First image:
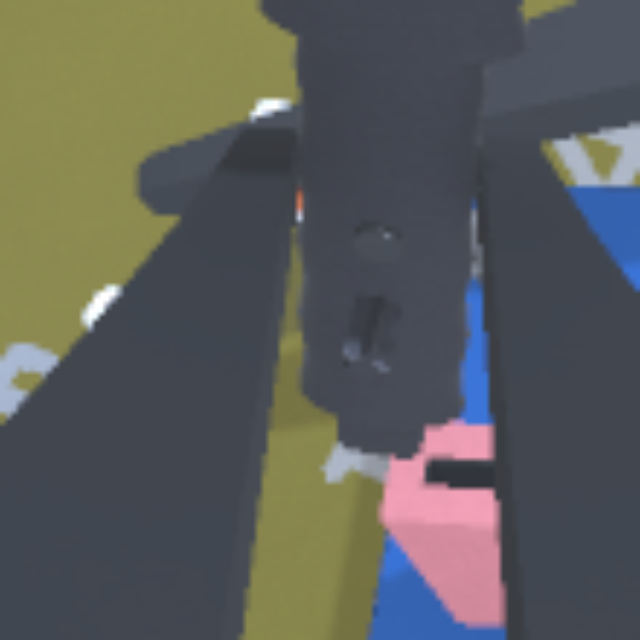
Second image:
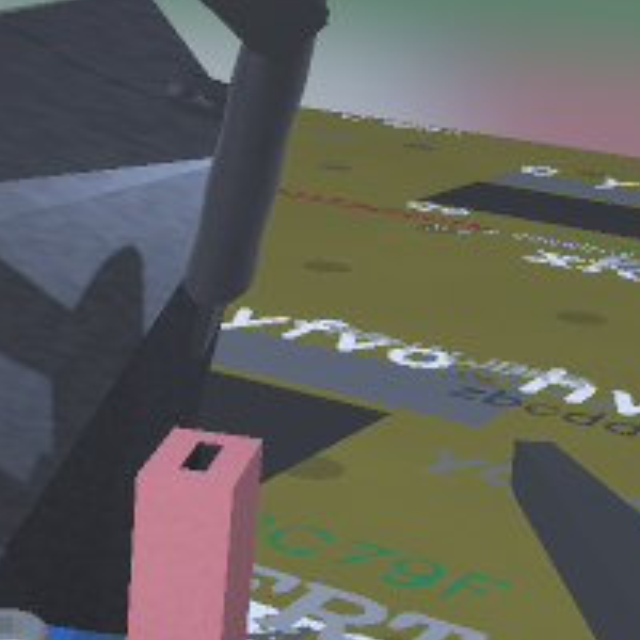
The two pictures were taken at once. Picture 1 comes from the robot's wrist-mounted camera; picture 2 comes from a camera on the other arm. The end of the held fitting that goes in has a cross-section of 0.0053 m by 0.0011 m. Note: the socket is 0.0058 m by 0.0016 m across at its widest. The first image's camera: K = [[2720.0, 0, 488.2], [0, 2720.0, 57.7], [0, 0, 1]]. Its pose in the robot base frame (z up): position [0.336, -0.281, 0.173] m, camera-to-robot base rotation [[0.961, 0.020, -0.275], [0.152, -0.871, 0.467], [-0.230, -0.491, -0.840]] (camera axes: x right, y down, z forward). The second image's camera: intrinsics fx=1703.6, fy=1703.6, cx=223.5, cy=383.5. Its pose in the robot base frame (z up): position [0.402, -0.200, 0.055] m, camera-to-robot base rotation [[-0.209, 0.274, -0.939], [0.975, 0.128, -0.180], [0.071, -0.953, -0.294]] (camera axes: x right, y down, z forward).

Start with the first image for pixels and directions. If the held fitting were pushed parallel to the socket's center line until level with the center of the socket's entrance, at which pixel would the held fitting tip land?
[409, 490]

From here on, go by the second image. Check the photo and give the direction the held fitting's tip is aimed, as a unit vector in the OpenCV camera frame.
[-0.21, 0.81, 0.54]

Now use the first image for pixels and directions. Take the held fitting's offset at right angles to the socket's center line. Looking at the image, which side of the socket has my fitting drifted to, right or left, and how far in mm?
Left, 4 mm

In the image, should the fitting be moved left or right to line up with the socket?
Right

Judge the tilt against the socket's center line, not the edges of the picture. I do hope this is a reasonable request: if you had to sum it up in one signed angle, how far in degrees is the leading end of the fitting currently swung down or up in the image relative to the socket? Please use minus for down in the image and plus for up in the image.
-9°

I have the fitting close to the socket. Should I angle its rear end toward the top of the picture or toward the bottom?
Bottom

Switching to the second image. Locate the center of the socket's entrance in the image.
[202, 456]

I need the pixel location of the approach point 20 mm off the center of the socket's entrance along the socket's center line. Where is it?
[221, 182]

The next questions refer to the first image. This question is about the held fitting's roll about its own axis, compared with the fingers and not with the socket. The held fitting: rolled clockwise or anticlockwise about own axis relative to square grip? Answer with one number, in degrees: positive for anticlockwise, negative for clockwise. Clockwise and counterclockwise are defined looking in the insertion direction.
-10

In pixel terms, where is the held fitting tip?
[379, 449]

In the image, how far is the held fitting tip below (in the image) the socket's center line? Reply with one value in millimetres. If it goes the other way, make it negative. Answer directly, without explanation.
1

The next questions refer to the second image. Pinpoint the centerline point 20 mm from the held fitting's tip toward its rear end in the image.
[264, 99]

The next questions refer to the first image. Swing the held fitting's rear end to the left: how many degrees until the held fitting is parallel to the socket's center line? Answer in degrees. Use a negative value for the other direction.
16

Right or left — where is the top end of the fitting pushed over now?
It is pushed over to the right.

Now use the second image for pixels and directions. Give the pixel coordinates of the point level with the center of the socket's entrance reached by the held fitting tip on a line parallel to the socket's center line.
[195, 437]

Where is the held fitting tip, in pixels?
[202, 346]

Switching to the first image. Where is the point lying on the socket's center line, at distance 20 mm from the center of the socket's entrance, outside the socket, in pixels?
[389, 348]

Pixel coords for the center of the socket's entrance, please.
[470, 473]

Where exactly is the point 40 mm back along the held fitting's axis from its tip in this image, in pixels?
[392, 33]
